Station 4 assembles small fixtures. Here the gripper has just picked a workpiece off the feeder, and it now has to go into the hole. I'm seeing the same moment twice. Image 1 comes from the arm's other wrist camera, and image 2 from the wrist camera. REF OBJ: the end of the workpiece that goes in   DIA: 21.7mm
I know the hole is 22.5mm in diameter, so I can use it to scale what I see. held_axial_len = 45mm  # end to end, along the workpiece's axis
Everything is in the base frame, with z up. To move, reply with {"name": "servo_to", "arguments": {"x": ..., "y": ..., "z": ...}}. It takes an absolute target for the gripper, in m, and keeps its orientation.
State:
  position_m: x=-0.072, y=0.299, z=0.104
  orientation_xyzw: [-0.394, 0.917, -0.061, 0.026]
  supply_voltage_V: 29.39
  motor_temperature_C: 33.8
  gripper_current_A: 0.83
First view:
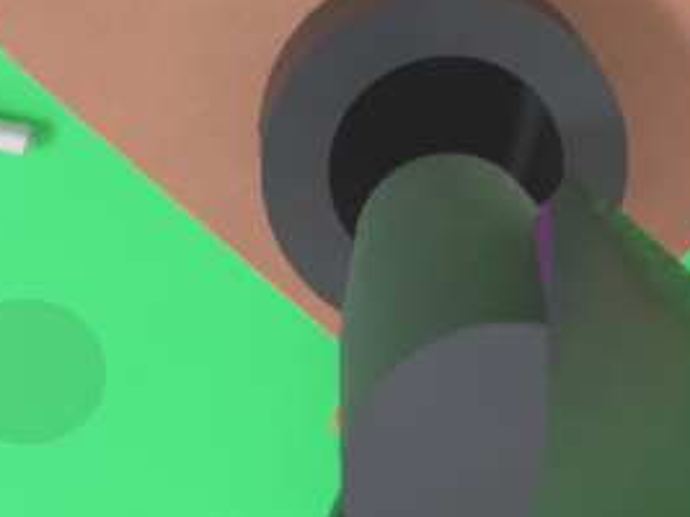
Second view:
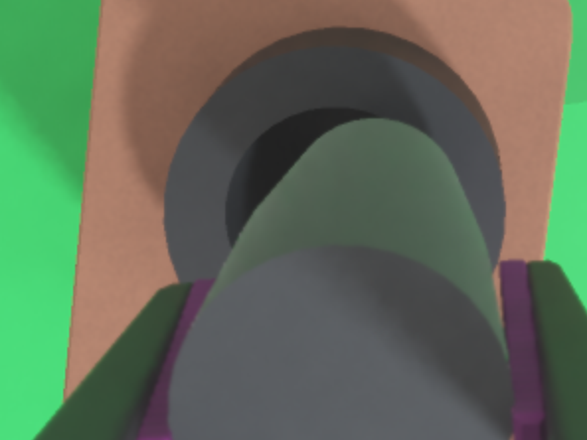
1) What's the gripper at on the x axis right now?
-0.072

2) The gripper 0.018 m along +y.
{"name": "servo_to", "arguments": {"x": -0.072, "y": 0.317, "z": 0.104}}

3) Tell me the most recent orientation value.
[-0.394, 0.917, -0.061, 0.026]
